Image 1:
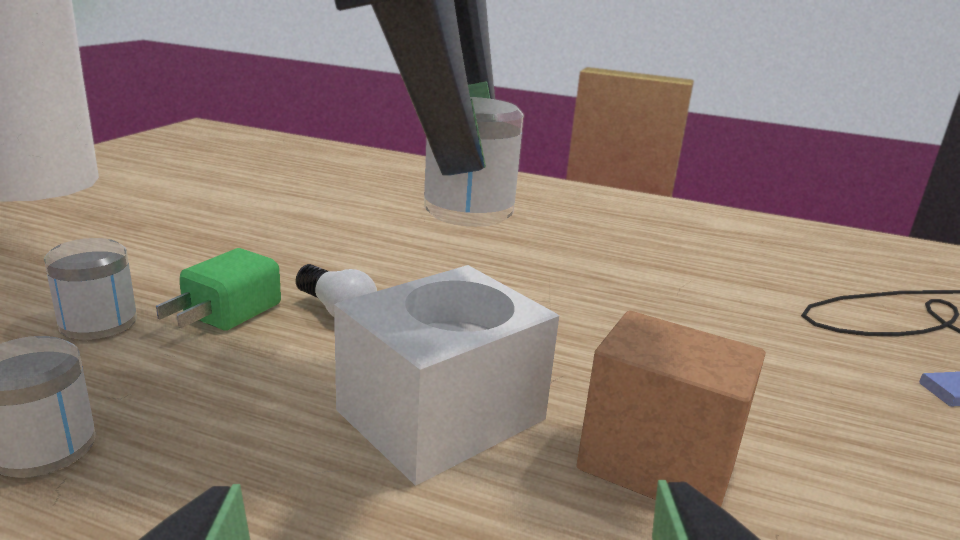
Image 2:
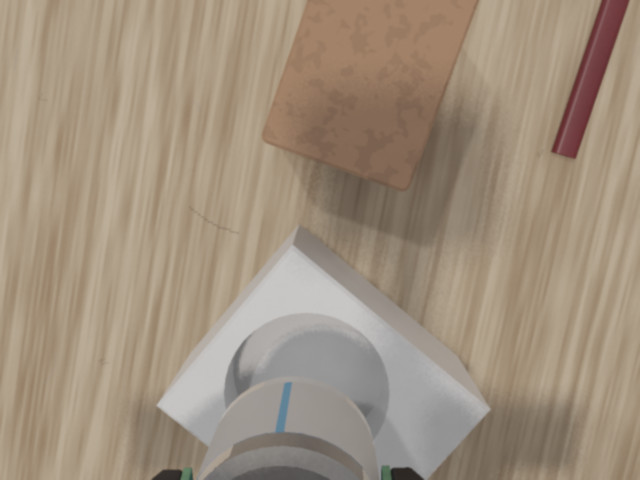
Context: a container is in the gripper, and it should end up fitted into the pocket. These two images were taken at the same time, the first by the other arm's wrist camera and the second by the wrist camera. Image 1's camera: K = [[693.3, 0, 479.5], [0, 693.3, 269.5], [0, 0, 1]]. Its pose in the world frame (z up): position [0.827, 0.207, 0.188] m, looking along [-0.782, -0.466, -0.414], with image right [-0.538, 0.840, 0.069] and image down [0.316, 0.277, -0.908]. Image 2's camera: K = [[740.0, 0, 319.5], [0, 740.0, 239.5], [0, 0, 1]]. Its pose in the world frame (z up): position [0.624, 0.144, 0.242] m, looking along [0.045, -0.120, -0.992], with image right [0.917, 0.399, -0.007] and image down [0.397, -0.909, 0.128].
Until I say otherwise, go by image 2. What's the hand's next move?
It's lined up and straight, so guide it straight in.
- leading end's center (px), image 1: (468, 212)
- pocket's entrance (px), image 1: (460, 304)
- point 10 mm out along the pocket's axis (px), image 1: (461, 278)
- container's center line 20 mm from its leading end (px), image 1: (472, 154)
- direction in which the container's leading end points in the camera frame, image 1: [-0.07, 0.91, 0.41]
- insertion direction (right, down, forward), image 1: [-0.07, 0.91, 0.41]
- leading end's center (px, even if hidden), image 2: (293, 450)
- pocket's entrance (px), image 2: (306, 393)
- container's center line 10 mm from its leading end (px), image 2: (291, 473)
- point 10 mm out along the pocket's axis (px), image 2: (305, 408)
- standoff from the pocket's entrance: 0.0340 m
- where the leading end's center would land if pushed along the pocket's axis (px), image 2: (300, 391)
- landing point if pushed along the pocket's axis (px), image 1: (462, 302)
